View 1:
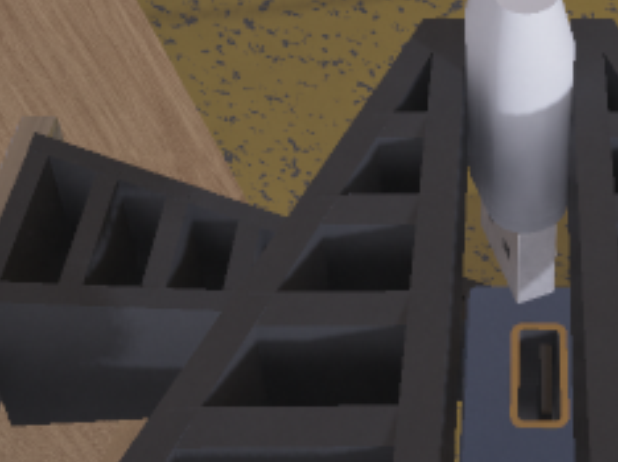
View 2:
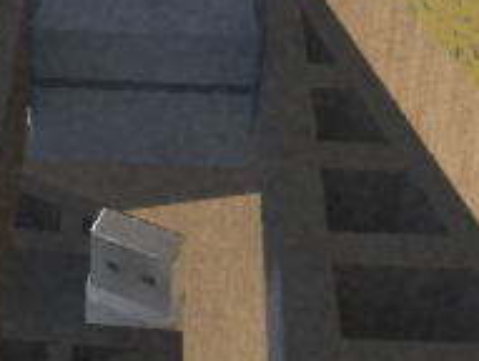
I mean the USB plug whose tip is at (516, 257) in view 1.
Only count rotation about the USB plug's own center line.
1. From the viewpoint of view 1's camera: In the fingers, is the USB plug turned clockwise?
no

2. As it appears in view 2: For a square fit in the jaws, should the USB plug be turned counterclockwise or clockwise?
counterclockwise

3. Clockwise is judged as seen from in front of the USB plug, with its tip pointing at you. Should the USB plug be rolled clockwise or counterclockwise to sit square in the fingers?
counterclockwise
